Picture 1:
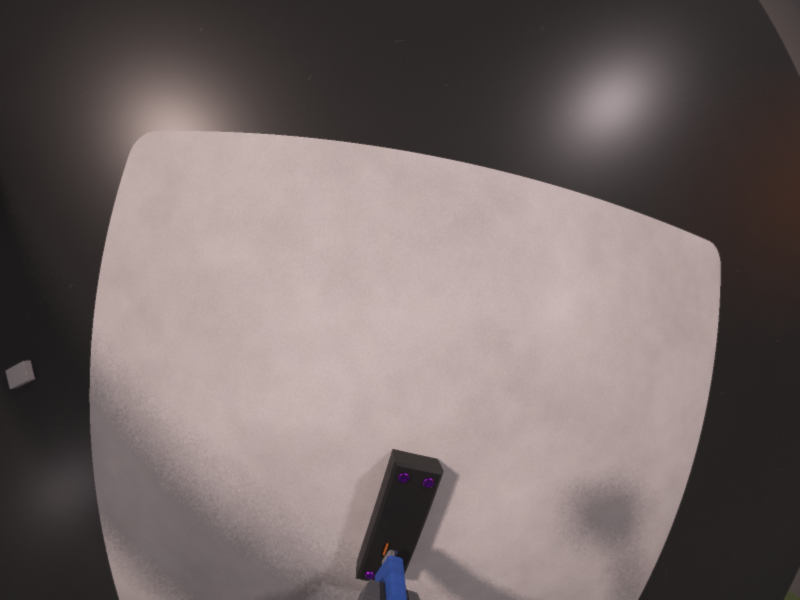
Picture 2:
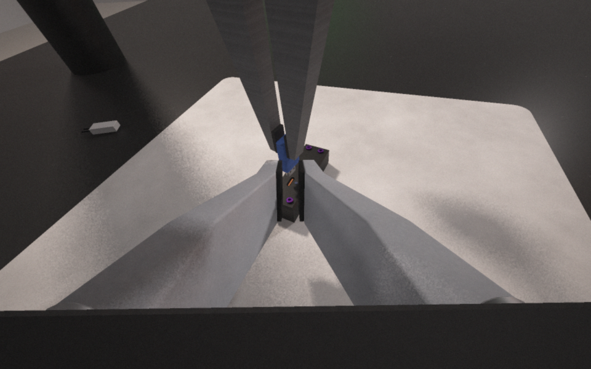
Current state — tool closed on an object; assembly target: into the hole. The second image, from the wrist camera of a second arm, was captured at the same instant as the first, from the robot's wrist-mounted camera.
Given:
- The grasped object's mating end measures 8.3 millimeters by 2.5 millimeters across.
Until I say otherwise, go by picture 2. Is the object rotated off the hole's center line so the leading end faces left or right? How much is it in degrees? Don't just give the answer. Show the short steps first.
Leading end at (291, 172)
10 mm back along its center line: (289, 162)
If it were straight, that would be at (290, 161)
The difference has a component of 0.4 px left
At about 1.57 px/mm, that's 0.4 / 1.57 = 0.3 mm
Its tail end leans asin(0.3 / 10) = 2° that way, so its leading end points right
Final answer: 2 degrees right
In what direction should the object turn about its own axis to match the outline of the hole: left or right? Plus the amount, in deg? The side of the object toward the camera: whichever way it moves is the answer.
10 degrees right
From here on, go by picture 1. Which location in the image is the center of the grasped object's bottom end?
(388, 556)
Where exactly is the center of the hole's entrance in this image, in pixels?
(385, 550)
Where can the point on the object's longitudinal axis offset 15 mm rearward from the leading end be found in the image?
(389, 580)
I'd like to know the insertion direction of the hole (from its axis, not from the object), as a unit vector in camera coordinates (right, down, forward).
[-0.08, 0.04, 1.00]
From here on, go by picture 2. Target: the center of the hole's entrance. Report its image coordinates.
(290, 181)
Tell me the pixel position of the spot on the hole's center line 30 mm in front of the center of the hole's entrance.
(286, 147)
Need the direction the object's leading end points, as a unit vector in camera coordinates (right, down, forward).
[0.08, 0.63, 0.77]
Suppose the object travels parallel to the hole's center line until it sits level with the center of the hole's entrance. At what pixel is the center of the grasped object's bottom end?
(292, 179)
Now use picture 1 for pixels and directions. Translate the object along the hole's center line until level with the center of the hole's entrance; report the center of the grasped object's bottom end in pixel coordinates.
(387, 547)
